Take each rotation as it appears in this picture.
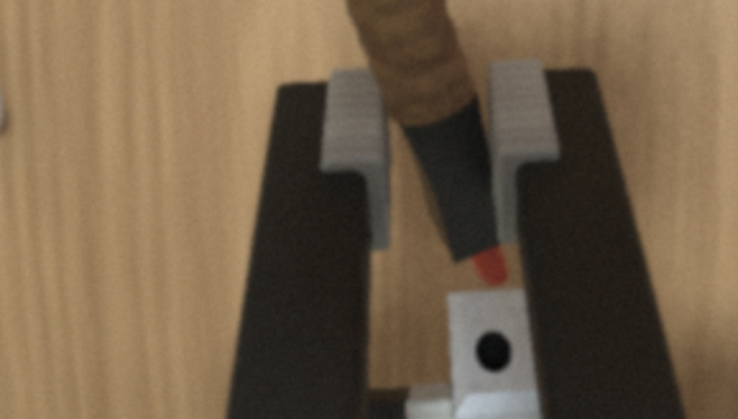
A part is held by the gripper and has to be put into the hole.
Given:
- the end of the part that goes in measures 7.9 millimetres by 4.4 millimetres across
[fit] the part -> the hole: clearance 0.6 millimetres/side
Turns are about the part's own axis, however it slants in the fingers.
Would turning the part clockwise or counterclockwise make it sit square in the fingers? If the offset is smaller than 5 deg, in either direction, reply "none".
Clockwise
